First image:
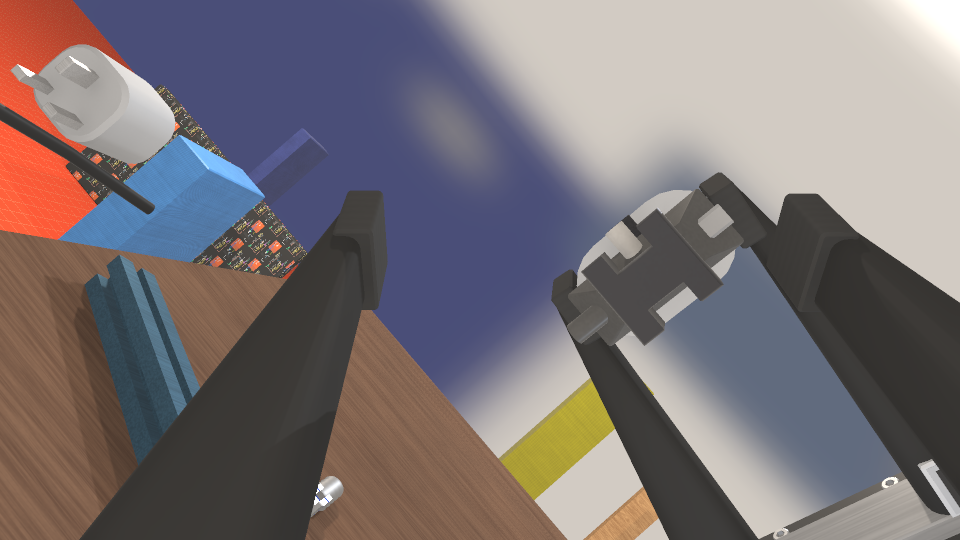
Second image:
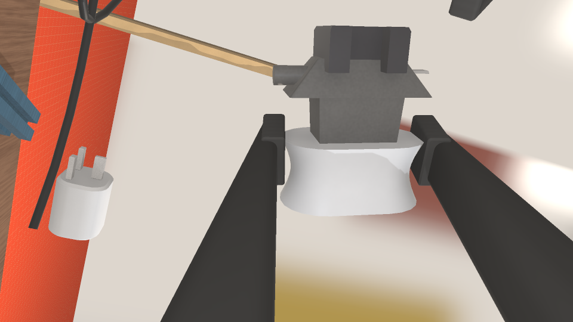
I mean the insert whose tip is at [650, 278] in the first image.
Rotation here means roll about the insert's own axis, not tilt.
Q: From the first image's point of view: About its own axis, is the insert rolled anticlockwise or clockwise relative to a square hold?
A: anticlockwise
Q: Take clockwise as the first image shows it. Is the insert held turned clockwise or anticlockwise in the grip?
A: anticlockwise
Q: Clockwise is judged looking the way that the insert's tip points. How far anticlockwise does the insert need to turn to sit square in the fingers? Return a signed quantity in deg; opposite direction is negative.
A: 7
